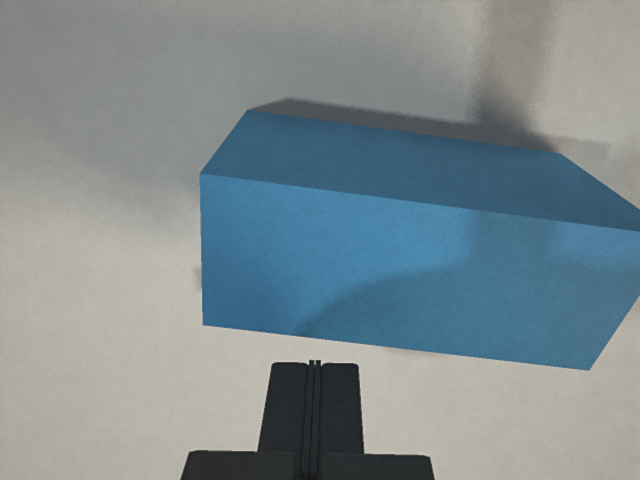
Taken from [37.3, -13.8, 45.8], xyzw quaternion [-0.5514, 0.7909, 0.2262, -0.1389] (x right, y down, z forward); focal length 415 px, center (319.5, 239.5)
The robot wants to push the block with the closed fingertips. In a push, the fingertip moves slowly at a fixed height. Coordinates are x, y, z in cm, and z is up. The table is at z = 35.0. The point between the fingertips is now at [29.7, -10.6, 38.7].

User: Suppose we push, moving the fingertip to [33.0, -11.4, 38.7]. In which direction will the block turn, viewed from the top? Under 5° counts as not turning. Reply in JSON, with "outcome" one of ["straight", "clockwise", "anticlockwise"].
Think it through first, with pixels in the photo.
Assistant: The push goes from [315, 378] to [294, 265].
In the photo, it goes mostly up.
The center of mass is at [403, 228]. Projected to the push's height, it's at [413, 264].
The push's line passes left of the center of mass.
Pushing up, left of the center of mass, turns it clockwise.
Answer: {"outcome": "clockwise"}

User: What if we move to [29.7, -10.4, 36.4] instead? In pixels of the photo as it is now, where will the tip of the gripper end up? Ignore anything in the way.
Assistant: [312, 319]

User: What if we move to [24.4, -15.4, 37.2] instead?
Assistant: [518, 418]

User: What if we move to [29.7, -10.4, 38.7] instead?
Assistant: [306, 380]
